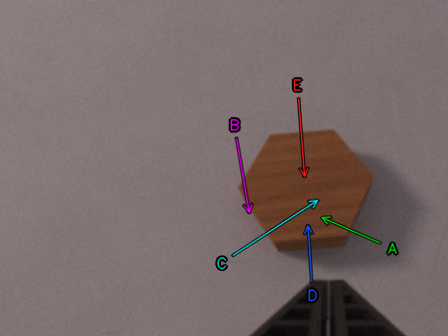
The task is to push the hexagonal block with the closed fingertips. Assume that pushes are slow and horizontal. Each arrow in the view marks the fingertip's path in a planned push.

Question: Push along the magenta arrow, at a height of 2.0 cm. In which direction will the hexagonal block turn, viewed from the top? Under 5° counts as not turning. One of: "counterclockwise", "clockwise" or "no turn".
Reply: counterclockwise
